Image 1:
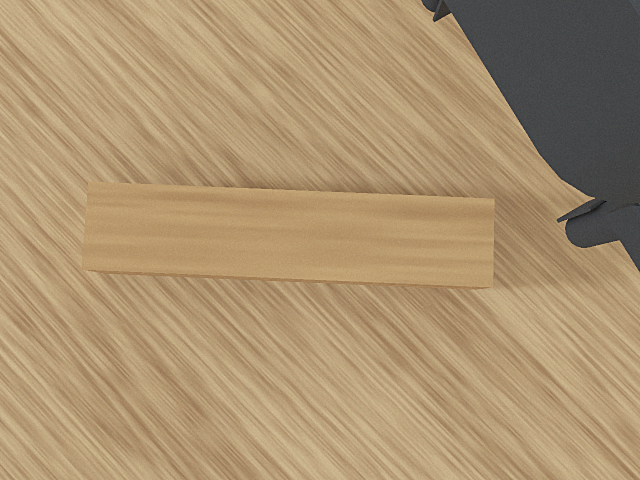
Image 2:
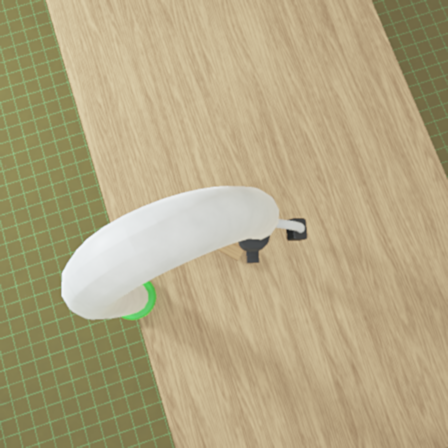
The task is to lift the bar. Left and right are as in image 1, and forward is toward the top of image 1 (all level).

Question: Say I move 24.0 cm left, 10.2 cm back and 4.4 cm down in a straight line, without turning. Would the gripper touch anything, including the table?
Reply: No.
